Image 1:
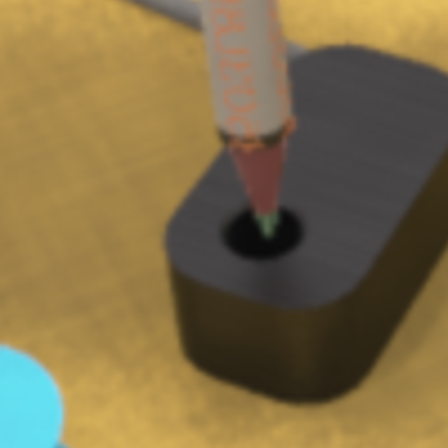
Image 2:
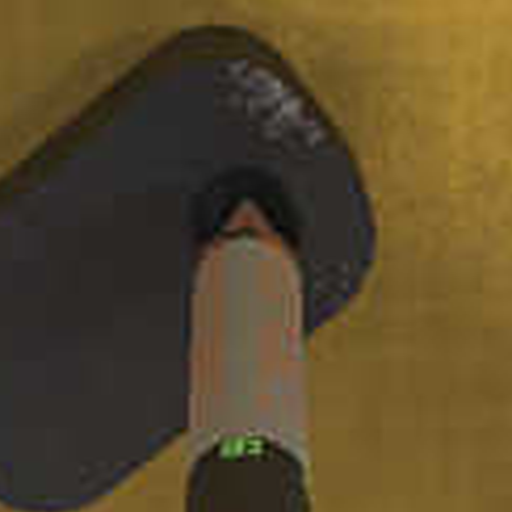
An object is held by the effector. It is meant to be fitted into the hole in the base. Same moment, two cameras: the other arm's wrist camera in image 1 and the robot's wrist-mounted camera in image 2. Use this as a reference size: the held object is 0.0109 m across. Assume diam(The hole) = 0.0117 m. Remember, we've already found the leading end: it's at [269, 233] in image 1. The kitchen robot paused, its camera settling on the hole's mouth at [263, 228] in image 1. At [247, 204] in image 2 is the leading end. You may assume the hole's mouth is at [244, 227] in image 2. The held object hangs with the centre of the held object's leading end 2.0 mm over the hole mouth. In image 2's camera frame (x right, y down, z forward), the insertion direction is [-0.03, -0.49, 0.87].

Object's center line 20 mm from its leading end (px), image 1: [254, 122]
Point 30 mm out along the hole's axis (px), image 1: [247, 81]
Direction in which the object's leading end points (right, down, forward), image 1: [0.06, 0.87, 0.48]
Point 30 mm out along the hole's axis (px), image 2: [254, 304]
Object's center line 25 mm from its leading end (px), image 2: [247, 303]
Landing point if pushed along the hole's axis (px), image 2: [247, 200]
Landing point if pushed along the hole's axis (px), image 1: [270, 242]
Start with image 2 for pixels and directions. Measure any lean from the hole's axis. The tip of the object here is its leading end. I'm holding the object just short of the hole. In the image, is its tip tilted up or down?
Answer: Up
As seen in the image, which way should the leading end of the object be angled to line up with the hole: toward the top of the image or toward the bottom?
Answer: bottom
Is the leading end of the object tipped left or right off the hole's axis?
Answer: Right
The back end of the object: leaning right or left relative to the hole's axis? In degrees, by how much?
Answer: 2 degrees left
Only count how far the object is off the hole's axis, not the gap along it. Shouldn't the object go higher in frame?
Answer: No
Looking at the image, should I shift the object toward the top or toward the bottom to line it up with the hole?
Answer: Shift it toward the bottom of the image.
